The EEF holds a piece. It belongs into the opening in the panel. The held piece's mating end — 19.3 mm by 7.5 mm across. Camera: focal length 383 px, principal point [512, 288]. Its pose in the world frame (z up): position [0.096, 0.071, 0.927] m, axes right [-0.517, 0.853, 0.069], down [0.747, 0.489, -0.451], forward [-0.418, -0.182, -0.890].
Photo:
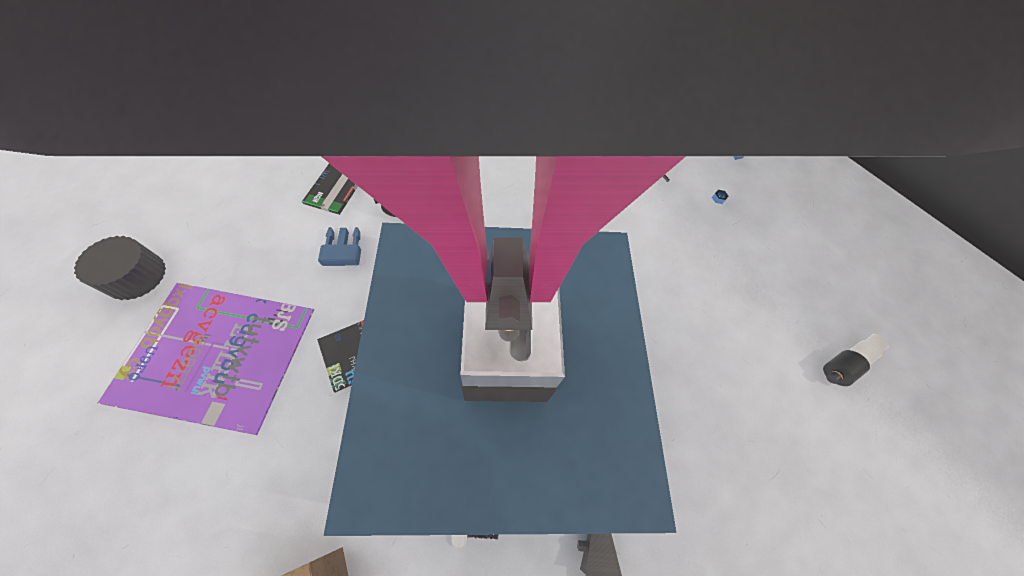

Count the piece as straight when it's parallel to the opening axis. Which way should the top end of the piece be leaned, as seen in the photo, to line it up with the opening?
Right
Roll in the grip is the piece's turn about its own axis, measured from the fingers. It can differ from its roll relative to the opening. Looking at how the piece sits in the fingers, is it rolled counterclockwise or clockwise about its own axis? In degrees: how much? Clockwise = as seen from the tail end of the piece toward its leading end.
0 deg
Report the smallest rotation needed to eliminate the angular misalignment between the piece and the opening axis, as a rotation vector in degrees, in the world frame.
[-3, -2, 0]
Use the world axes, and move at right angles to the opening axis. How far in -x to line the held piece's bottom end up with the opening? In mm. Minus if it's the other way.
1
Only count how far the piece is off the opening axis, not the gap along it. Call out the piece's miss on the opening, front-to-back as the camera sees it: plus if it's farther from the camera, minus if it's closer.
+1 mm
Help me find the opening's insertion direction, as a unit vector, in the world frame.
[0.00, 0.00, -1.00]
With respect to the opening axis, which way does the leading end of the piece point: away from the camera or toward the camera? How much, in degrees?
away, 1 deg
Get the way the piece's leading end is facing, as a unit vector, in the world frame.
[-0.04, 0.06, -1.00]
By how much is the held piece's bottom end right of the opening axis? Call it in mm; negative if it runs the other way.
-6
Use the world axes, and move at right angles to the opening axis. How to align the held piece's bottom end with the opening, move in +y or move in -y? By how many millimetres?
+y, 6 mm
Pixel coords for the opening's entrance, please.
[521, 335]
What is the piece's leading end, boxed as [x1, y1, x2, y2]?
[499, 294, 519, 340]
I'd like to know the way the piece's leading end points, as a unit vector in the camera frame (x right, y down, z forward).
[0.00, 0.45, 0.89]
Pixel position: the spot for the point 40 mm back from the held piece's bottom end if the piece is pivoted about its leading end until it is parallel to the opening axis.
[518, 260]
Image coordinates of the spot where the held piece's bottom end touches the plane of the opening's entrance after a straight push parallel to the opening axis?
[507, 328]
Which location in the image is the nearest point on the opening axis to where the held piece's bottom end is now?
[524, 323]
